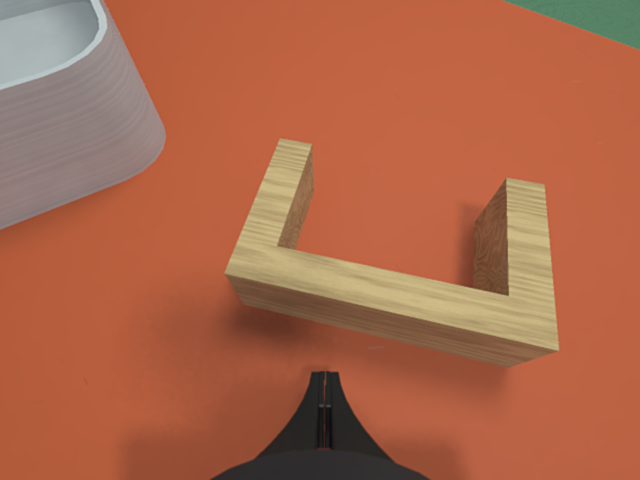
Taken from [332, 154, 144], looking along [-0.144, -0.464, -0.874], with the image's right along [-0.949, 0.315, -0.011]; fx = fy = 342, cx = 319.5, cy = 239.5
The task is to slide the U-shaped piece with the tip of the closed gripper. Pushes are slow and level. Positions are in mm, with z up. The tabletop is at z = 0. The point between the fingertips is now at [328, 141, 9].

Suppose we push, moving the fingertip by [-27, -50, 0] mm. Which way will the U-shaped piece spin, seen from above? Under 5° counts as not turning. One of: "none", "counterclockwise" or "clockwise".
clockwise

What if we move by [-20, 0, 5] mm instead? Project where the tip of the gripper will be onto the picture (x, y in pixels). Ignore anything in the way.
[376, 369]

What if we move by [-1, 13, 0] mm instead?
[339, 425]
